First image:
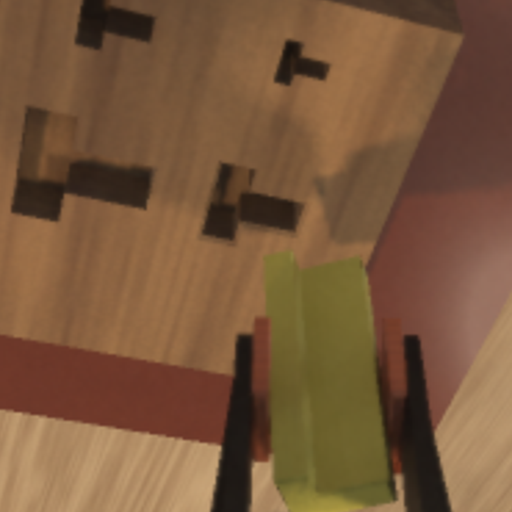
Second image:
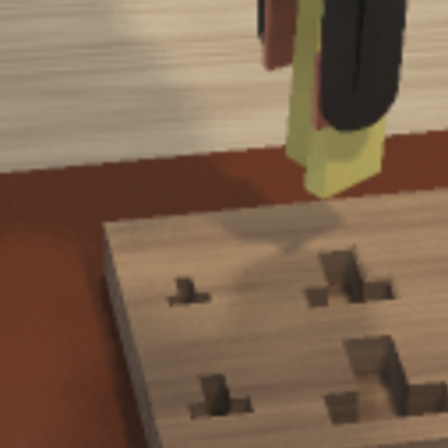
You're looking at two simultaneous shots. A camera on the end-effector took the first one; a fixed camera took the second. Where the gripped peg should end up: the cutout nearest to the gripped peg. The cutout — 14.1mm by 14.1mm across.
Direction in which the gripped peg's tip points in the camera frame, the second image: [-0.05, 0.77, 0.63]
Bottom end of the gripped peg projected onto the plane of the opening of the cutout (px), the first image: (315, 211)
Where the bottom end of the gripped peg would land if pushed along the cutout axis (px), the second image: (319, 242)

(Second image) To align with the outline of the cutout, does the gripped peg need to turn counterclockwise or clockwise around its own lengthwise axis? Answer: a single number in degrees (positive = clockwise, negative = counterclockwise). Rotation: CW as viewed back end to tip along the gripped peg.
+32

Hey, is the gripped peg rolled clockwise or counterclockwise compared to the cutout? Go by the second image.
Counterclockwise
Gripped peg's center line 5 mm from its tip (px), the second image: (325, 143)
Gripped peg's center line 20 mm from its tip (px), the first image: (329, 379)
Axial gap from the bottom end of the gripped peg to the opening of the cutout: 15 mm
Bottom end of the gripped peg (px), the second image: (323, 169)
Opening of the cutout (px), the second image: (344, 274)
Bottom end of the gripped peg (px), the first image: (319, 275)

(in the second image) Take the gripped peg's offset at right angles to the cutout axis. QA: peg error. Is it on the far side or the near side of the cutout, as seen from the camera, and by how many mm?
Far side, 8 mm
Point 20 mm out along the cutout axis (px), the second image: (350, 176)
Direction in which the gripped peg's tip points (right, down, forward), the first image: [-0.06, -0.71, 0.70]
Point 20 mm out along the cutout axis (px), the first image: (256, 298)
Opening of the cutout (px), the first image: (256, 211)

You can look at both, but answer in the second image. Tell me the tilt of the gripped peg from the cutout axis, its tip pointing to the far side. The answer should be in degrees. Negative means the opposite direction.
-3

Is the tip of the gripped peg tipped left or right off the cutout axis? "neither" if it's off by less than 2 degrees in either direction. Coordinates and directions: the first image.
neither
